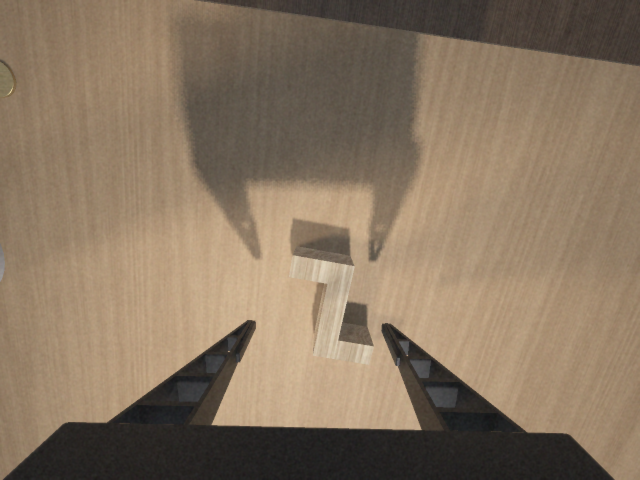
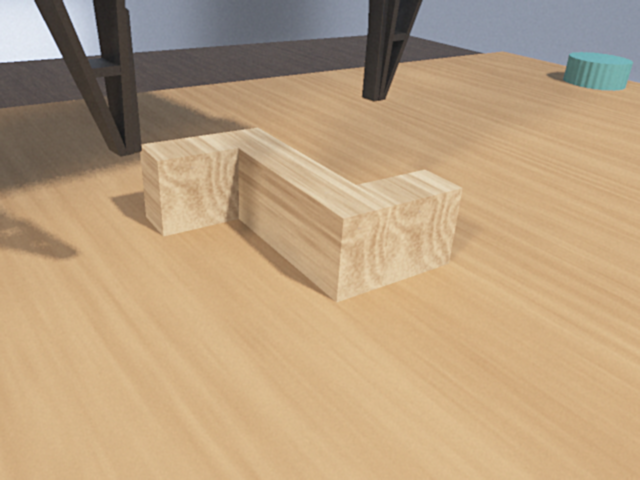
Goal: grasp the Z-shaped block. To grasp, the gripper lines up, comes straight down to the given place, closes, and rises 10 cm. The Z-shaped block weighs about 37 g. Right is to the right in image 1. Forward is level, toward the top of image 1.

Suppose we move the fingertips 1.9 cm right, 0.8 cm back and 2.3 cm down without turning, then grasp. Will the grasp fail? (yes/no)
no

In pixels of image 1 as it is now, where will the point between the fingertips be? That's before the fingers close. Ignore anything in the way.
[343, 317]

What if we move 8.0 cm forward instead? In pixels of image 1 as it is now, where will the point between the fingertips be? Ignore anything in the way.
[318, 209]

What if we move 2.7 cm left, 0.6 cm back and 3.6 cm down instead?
[287, 307]

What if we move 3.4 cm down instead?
[319, 302]

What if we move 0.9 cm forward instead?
[318, 313]

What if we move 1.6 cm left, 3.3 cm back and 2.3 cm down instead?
[299, 346]
